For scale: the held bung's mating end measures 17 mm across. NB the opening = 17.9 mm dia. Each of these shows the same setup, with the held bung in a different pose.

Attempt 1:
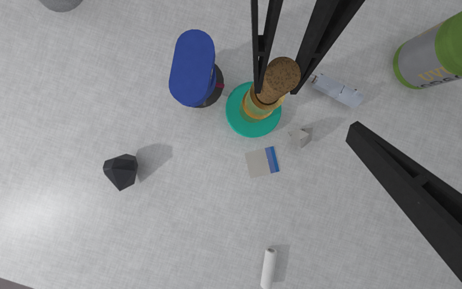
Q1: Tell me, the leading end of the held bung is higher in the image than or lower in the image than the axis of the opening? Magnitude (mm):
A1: Higher, 0.1 mm
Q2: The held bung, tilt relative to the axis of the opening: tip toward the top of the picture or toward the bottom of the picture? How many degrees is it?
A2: 0°
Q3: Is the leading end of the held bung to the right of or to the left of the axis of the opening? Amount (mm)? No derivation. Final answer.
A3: Left, 0.2 mm
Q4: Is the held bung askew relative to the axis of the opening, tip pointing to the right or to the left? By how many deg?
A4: 0°
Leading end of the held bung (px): (267,91)
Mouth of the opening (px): (267,92)
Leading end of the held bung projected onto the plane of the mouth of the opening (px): (267,92)

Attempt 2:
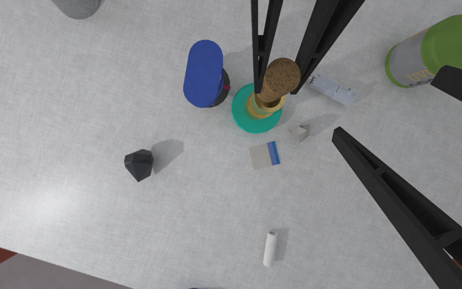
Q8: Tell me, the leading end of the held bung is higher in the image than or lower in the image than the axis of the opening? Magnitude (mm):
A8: Lower, 0.3 mm
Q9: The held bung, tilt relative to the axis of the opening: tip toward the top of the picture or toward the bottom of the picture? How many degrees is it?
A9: 0°
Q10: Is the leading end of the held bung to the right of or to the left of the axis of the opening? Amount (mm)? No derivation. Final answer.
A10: Left, 6.7 mm
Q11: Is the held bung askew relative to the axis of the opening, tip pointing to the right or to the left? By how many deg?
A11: 0°
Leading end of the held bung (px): (268,90)
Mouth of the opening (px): (270,96)
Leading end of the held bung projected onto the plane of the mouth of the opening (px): (261,97)

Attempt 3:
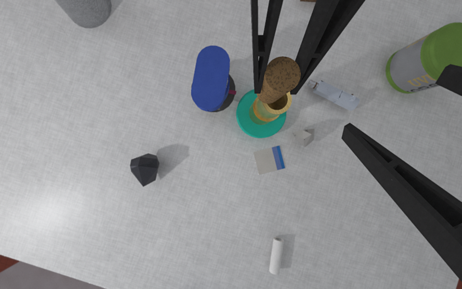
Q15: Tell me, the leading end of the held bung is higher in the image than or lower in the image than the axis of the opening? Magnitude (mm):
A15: Lower, 1.1 mm
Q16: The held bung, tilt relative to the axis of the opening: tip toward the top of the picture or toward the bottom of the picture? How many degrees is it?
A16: 0°
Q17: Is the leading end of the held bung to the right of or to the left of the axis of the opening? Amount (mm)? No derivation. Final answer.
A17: Left, 12.9 mm
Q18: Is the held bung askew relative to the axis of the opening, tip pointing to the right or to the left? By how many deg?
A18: 0°
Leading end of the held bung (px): (268,91)
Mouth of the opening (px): (276,99)
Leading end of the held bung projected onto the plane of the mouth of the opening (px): (261,100)

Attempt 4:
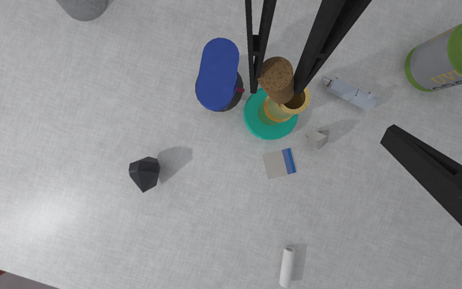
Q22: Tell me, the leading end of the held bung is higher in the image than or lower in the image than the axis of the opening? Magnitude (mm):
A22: Higher, 0.8 mm
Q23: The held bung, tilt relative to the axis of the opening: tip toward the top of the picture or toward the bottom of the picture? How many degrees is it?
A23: Down, 1°
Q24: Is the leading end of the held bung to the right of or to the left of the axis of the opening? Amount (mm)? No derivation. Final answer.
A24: Left, 11.3 mm
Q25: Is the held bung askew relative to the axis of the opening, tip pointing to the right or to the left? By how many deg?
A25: Right, 21°
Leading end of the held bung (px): (281,92)
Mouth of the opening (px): (293,97)
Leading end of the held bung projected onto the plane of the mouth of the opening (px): (277,95)

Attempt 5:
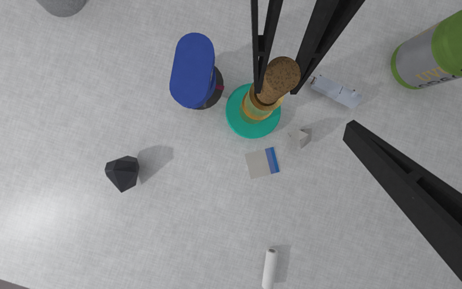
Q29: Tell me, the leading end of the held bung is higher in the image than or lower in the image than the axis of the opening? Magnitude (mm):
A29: 0.0 mm
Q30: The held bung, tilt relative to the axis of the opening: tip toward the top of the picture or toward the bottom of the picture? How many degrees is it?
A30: 0°
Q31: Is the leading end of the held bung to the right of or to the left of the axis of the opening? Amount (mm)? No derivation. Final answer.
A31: 0.0 mm
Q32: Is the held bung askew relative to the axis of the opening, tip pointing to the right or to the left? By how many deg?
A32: 0°
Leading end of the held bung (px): (268,92)
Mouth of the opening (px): (266,93)
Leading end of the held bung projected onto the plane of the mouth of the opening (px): (266,93)
